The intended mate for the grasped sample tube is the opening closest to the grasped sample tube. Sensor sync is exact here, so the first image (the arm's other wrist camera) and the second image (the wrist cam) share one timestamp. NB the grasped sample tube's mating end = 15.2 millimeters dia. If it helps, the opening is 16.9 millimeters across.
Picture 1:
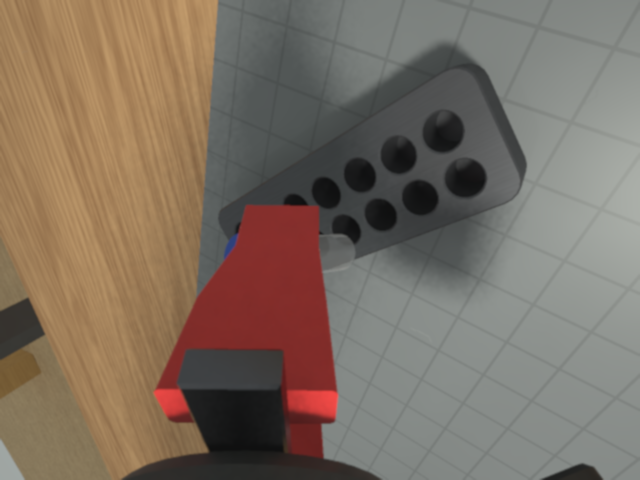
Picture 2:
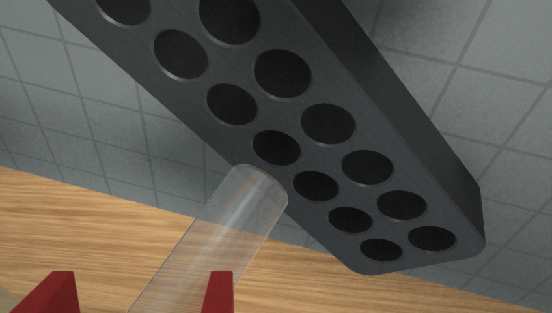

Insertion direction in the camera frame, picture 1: [0.47, -0.41, 0.78]
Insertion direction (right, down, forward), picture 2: [0.23, -0.71, 0.66]
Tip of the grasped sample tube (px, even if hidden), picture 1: [341, 252]
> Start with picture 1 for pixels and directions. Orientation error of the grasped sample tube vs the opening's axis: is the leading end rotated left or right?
Right
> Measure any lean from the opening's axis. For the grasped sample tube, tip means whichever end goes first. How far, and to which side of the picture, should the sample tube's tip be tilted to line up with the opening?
9° to the left
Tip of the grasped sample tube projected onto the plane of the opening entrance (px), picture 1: [373, 221]
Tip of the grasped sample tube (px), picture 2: [262, 183]
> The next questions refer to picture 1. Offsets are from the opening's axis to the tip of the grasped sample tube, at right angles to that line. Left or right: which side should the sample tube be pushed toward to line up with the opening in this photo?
right
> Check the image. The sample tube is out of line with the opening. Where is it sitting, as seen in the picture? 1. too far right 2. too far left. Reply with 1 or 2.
2
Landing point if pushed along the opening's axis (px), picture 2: [295, 85]
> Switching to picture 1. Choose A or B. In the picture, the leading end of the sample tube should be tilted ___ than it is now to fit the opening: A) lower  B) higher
B
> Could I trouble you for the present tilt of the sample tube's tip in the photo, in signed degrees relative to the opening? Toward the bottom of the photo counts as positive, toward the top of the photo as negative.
+20°
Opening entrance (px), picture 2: [281, 76]
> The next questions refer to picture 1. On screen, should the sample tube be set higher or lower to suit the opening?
higher
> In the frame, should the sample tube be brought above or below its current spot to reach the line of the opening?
Above
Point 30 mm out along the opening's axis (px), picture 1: [355, 239]
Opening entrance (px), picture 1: [379, 215]
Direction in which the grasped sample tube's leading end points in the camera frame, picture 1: [0.57, -0.05, 0.82]
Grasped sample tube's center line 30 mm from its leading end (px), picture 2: [183, 297]
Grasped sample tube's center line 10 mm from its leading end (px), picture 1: [328, 253]
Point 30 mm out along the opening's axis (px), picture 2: [253, 150]
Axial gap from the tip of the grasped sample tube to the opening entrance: 37.3 mm
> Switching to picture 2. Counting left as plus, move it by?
4.6 mm
